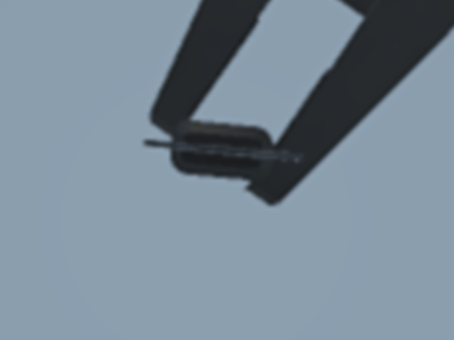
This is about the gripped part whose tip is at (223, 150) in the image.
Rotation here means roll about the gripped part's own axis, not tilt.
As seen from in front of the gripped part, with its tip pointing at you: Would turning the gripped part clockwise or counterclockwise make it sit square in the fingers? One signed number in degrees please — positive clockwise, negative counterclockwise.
29
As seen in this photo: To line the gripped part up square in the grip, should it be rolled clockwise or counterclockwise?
clockwise
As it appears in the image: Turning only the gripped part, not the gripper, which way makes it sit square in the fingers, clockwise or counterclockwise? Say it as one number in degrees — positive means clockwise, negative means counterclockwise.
29
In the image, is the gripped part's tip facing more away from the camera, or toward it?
toward
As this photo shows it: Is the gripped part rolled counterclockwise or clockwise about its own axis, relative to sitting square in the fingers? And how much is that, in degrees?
29 degrees counterclockwise
